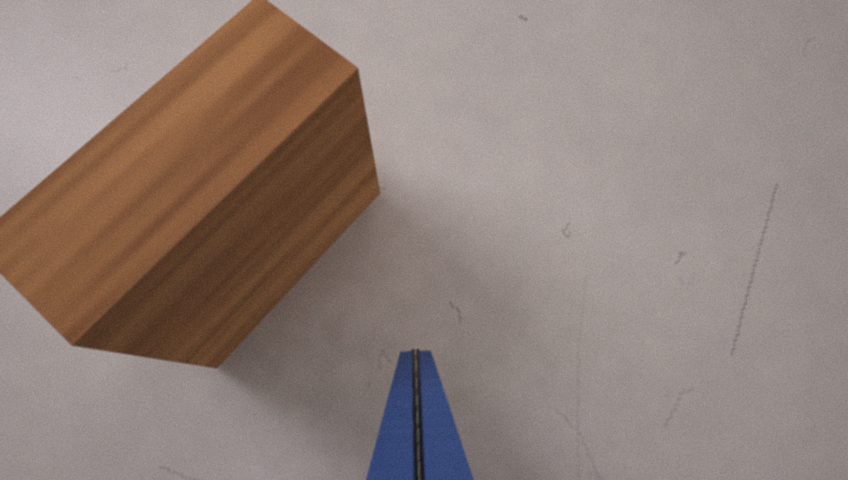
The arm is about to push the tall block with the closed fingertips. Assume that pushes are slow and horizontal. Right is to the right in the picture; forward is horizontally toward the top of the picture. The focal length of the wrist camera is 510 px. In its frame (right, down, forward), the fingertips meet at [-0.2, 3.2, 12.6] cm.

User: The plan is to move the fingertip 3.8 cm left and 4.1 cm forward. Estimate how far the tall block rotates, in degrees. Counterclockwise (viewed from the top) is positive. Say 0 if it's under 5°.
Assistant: 26
